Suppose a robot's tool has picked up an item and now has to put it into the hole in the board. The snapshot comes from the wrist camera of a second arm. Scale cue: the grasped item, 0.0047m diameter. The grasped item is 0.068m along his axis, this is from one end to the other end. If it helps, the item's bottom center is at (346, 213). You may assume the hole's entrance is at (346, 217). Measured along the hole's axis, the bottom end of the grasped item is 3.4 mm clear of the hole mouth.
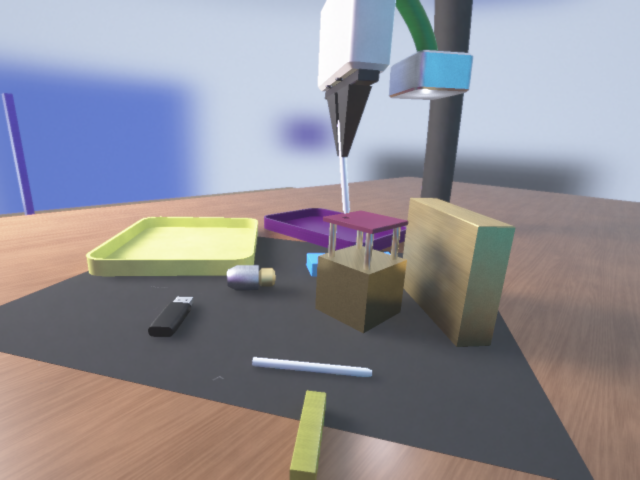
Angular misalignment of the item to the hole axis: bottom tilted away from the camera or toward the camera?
toward
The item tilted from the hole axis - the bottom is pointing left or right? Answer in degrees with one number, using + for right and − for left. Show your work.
Bottom at (346, 213)
30 mm back along its center line: (344, 172)
If it were straight, that would be at (349, 171)
The difference has a component of 5.8 px left
At about 1.42 px/mm, that's 5.8 / 1.42 = 4.1 mm
Its back end leans asin(4.1 / 30) = 8° that way, so its bottom points right
=> +8
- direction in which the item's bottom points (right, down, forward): [0.06, 1.00, -0.05]
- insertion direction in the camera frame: [-0.05, 0.96, 0.28]
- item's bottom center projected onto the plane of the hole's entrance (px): (346, 218)
